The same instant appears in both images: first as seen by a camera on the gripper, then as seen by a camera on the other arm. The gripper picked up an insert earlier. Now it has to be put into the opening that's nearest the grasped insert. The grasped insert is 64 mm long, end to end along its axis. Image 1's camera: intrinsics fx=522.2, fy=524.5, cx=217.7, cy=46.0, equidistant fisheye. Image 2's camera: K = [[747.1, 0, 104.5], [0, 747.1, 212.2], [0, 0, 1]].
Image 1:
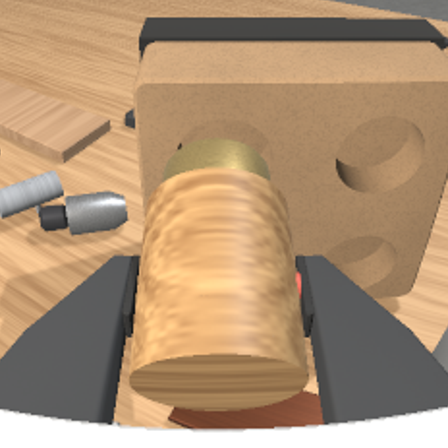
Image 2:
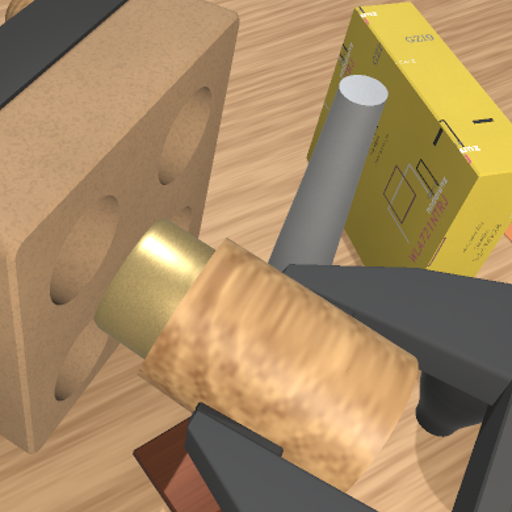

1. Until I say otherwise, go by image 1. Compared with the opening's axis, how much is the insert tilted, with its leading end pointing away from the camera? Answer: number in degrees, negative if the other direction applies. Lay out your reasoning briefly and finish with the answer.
If it were straight, the insert would be seen about 37° from end-on
It's seen about 48° from end-on
Its rear end leans 48 - 37 = 11° away from the camera, so its leading end points towards the camera
So: -11
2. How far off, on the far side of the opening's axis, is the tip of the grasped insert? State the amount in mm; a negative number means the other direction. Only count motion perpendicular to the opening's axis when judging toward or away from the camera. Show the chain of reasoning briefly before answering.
Image 1: leading end at (216, 174), opening at (224, 160)
Image 2: leading end at (128, 270), opening at (85, 250)
Let g be the gap along the axis, d the offset away from image 1's camera, and s the offset to the right in image 1
s ≈ -2.5 mm
In image 1 it looks 4.0 mm out along the axis: 0.58 g + 0.81 d + 0.01 s = 4.0
In image 2 it looks 11.4 mm out along the axis: 0.94 g + 0.29 d + 0.19 s = 11.4
Solving: g = 14.2 mm, d = -5.2 mm
So: -5.2
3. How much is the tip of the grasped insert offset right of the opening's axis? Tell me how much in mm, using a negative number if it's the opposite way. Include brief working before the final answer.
Leading end at (216, 174), opening at (224, 160)
Gap along the axis ≈ 14.2 mm
Pushed straight in, it lands at (216, 147)
Its miss has a component of 7.8 px left
Scale that way ≈ 3.14 px/mm
Offset = 7.8 / 3.14 = 2.5 mm
So: -2.5
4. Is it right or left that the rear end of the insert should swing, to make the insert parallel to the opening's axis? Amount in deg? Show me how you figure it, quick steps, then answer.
Leading end at (216, 174)
50 mm back along its center line: (218, 329)
If it were straight, that would be at (215, 309)
The difference has a component of 1.8 px right
At about 4.47 px/mm, that's 1.8 / 4.47 = 0.4 mm
Its rear end leans asin(0.4 / 50) = 0° that way
So: 0 deg
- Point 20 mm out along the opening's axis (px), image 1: (225, 200)
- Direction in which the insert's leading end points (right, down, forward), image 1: [-0.01, -0.55, 0.83]
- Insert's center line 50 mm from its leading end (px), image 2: (310, 390)
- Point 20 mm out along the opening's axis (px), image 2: (153, 286)
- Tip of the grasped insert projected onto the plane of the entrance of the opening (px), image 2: (80, 244)
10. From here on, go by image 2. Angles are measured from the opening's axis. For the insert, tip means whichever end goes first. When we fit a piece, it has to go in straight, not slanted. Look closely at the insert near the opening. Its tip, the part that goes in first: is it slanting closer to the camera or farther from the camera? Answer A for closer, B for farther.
A
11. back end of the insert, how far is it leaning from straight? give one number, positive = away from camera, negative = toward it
+9°
